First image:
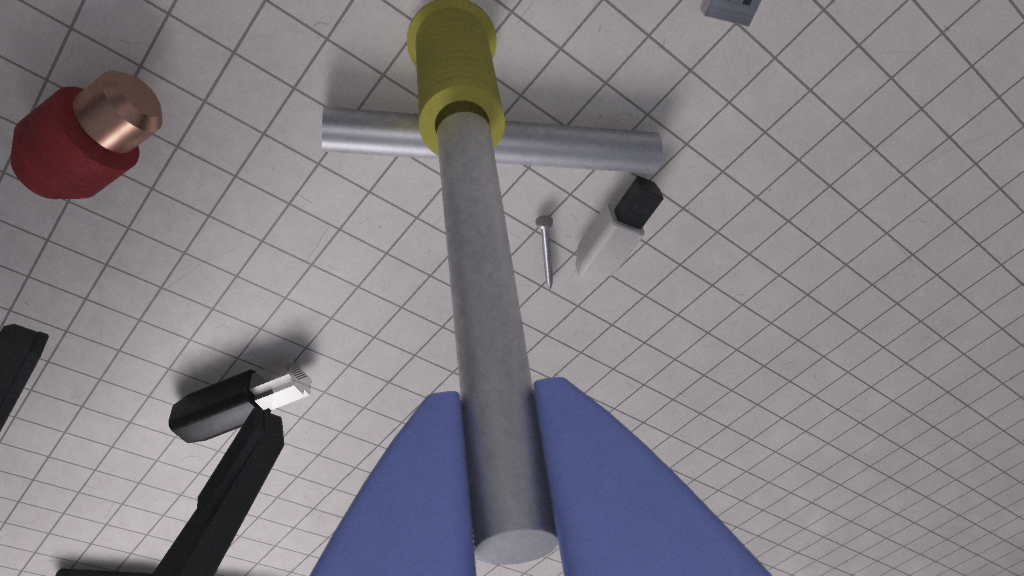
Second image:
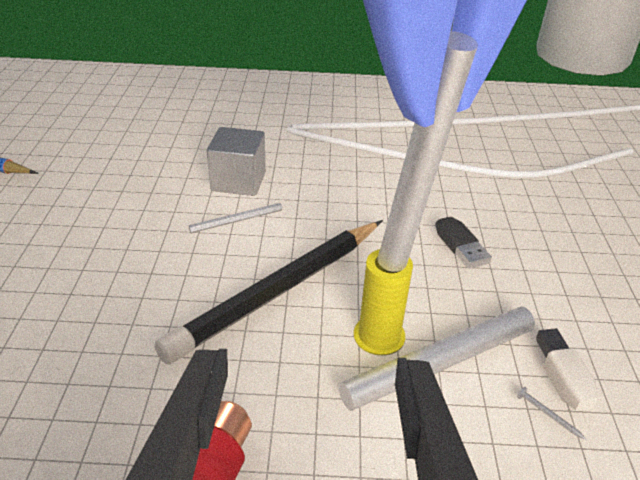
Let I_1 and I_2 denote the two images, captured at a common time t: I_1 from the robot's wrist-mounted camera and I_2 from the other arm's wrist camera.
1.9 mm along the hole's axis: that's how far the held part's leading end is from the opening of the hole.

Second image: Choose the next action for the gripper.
Tilt the held part's tail end 6 deg left and 5 deg away from the camera, pivoting on its leading end. Move the held part 1 mm left and 1 mm away from the camera. Then guide it straight in.
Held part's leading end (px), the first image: (463, 134)
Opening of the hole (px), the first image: (462, 125)
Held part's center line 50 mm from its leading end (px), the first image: (488, 329)
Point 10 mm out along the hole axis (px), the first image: (465, 151)
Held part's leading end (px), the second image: (392, 260)
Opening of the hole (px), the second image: (389, 263)
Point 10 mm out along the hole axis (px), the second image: (392, 242)
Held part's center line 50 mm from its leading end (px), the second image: (425, 150)
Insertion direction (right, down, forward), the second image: [-0.03, 0.77, 0.64]
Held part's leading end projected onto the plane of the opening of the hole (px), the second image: (391, 264)
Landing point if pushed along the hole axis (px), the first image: (463, 129)
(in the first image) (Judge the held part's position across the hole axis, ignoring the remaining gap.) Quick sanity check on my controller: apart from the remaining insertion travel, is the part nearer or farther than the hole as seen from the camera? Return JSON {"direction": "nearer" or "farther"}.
{"direction": "farther"}
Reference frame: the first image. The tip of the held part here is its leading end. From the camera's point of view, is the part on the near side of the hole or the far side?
The far side.
